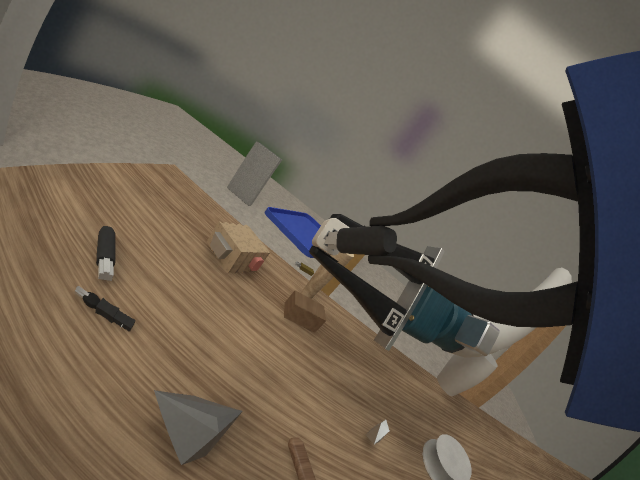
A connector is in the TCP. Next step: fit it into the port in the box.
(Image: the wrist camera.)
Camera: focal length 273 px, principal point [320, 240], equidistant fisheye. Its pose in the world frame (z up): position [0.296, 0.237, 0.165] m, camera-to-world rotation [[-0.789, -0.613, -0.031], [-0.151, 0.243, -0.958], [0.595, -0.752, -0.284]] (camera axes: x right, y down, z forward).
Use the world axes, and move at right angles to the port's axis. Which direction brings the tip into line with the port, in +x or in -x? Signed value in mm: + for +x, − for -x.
-0.8
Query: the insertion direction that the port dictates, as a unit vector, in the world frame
[0.13, -0.90, -0.42]
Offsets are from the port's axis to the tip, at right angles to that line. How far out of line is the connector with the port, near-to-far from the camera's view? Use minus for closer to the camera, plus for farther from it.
-1.9 mm
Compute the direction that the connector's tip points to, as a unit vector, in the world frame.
[0.37, -0.75, -0.55]
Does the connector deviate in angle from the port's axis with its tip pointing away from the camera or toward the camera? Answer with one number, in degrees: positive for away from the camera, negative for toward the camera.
-18
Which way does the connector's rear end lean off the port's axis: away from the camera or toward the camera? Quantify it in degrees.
18° away
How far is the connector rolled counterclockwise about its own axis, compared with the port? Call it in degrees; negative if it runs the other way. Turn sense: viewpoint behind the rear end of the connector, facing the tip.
30
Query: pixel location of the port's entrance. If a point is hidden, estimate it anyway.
[333, 239]
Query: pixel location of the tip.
[331, 240]
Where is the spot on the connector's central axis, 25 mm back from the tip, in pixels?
[354, 240]
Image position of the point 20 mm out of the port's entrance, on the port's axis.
[342, 238]
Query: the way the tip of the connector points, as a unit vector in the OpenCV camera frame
[-0.51, 0.00, 0.86]
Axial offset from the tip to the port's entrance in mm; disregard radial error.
Hard to tell at this size: probably 0 to 11 mm. A closer look would settle it.
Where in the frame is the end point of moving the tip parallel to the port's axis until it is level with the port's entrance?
[331, 240]
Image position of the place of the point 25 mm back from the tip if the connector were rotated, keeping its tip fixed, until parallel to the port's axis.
[342, 240]
